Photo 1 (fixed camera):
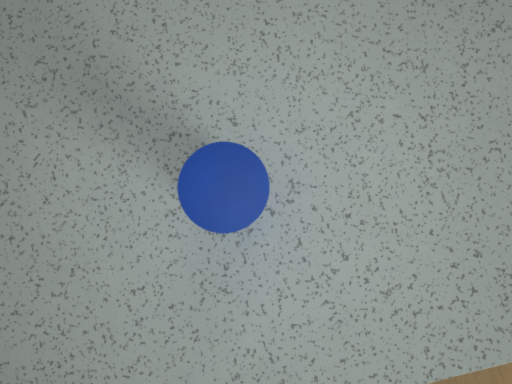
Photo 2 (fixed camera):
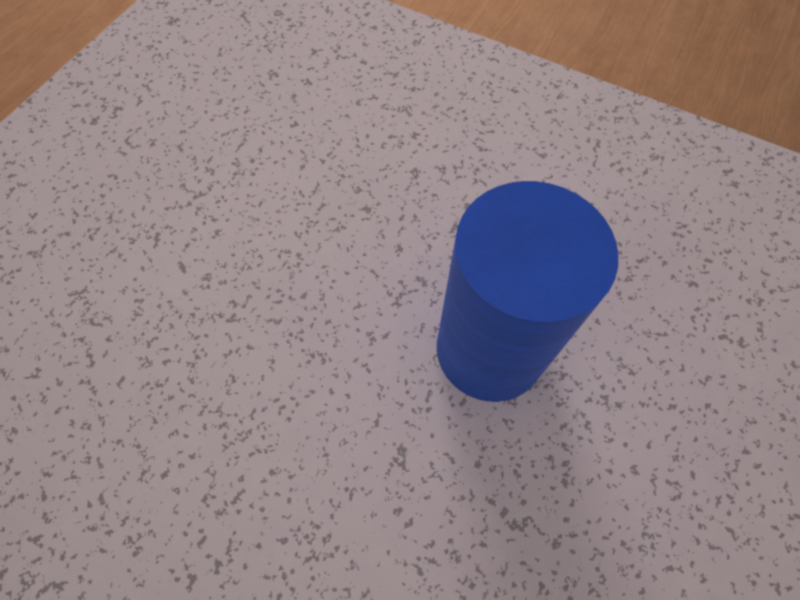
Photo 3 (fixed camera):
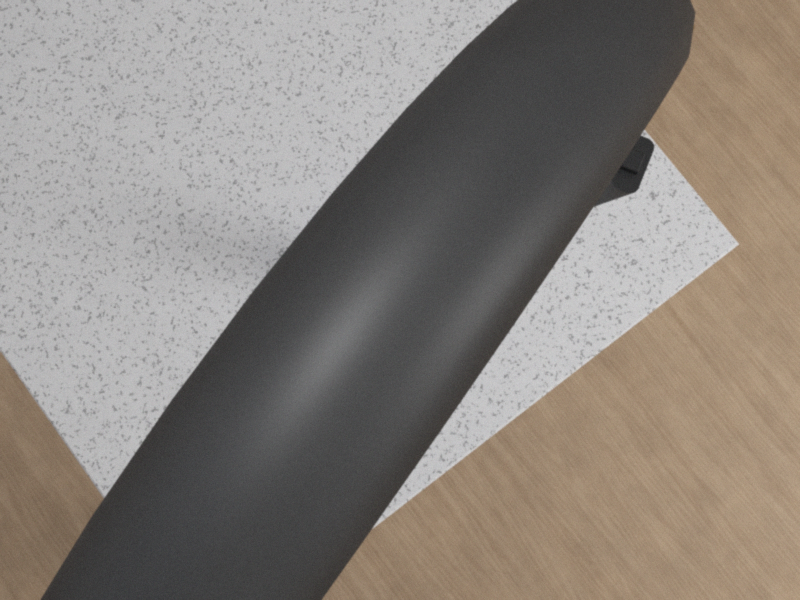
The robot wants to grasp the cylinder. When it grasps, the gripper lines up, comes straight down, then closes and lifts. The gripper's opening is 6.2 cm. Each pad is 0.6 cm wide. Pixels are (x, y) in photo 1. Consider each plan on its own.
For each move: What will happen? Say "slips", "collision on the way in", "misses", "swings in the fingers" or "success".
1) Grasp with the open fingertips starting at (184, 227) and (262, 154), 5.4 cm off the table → success
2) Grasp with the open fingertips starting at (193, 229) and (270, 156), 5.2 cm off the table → success
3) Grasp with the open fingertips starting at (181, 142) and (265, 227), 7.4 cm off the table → success
